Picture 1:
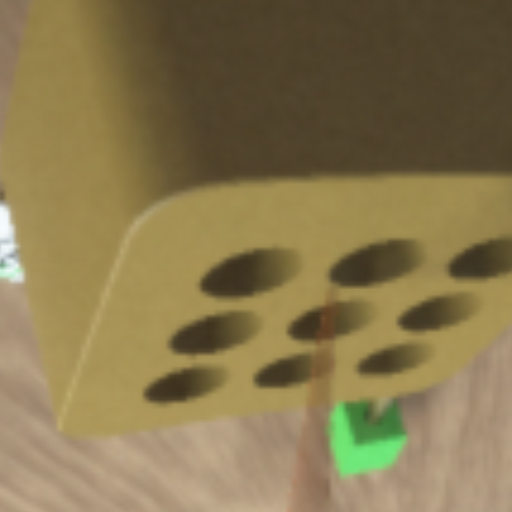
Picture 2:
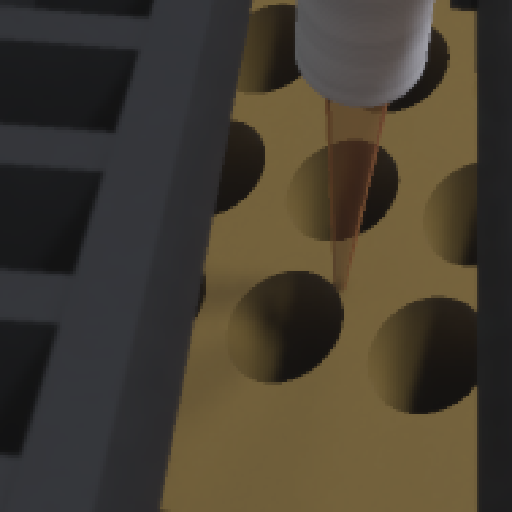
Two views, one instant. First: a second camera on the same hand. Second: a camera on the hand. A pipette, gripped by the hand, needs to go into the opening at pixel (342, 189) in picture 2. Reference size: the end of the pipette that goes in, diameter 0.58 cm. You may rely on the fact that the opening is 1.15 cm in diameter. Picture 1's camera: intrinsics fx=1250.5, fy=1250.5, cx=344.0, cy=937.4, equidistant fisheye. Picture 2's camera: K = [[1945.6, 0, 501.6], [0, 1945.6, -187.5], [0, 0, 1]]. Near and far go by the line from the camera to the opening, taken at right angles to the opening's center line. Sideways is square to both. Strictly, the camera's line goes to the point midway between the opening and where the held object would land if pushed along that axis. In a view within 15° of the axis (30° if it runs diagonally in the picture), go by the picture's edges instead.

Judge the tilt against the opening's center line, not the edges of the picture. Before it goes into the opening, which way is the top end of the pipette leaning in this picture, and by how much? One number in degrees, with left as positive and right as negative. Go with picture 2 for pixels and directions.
-15°

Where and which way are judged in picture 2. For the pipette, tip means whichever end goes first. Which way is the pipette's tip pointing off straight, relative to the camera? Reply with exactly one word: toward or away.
away

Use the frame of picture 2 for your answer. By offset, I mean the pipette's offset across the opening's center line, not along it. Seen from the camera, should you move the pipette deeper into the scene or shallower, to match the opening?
Deeper

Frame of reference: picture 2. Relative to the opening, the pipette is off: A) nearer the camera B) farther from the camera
A

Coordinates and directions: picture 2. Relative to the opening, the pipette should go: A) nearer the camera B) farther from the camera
B

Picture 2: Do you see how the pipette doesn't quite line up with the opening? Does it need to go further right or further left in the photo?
It needs to go further right.

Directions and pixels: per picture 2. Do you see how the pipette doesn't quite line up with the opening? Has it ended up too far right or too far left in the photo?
It's ended up too far left.
